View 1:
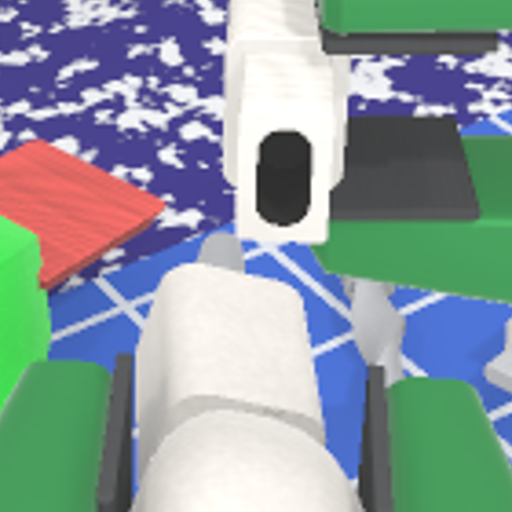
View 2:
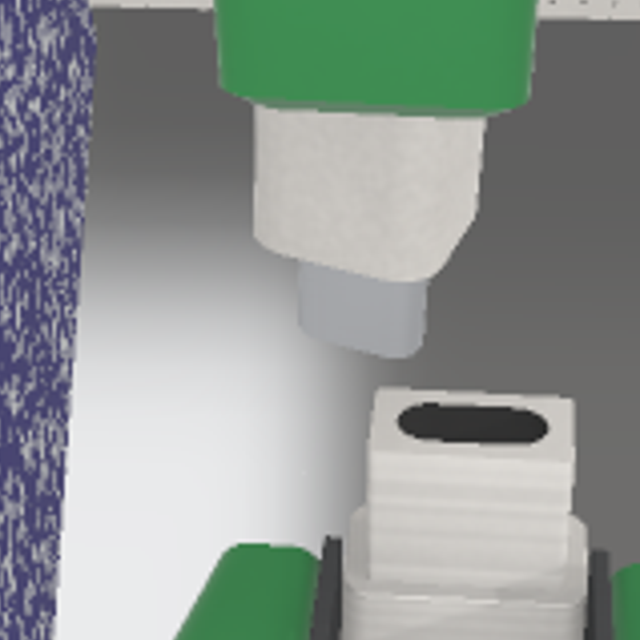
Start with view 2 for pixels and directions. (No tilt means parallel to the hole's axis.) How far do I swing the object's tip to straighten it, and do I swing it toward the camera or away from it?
6°, toward the camera
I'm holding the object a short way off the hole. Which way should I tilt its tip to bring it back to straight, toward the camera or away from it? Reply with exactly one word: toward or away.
toward
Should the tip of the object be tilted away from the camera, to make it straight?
No
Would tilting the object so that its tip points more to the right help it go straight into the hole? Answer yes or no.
yes
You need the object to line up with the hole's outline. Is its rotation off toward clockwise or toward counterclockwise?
It's off toward clockwise.
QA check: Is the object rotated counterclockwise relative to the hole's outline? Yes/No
No
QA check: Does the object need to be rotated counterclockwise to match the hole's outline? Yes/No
Yes
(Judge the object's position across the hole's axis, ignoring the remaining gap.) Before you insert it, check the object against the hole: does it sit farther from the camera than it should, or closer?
Farther
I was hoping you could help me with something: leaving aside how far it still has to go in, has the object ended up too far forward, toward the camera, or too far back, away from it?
back
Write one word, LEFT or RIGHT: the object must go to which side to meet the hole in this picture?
RIGHT
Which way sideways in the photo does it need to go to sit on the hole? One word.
right
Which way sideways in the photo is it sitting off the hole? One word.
left
